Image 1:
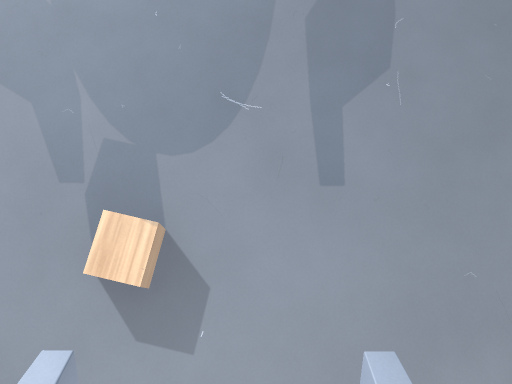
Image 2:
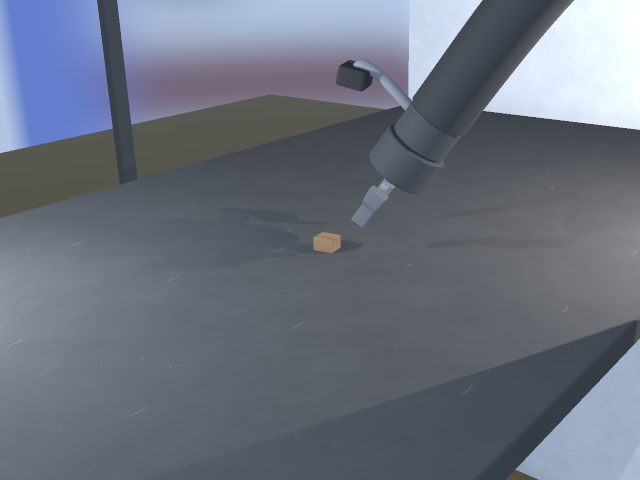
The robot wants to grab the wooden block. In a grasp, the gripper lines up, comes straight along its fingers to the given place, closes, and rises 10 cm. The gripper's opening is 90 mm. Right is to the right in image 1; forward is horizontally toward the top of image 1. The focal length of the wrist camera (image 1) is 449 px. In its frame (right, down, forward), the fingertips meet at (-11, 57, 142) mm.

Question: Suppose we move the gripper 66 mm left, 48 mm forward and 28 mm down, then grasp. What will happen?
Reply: It's held firmly, and lifts cleanly.
